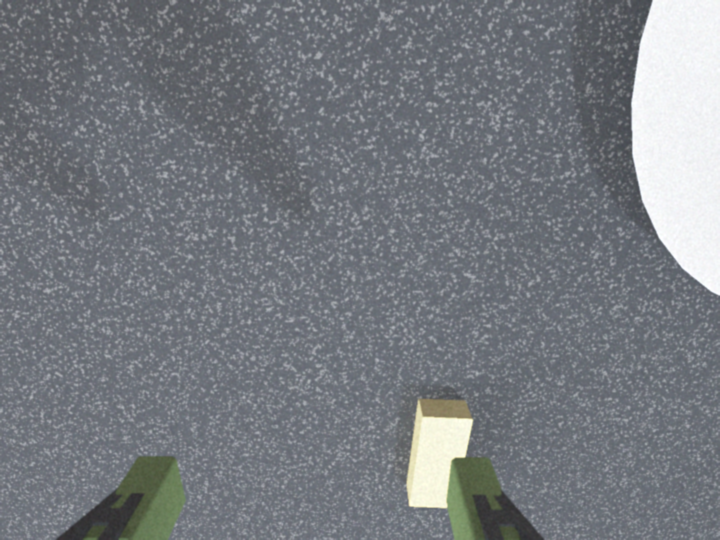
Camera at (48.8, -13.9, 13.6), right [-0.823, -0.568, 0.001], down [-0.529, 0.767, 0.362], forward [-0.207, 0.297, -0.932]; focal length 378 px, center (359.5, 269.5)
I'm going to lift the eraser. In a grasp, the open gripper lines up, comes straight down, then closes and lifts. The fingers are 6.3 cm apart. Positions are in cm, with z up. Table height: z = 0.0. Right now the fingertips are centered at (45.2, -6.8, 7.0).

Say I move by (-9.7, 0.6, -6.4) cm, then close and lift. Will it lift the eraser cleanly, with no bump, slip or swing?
No.

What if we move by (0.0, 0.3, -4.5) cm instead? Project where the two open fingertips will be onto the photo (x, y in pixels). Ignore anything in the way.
(234, 371) and (413, 372)

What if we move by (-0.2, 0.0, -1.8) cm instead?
(214, 426) and (438, 427)

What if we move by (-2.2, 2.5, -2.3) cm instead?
(241, 491) and (434, 492)
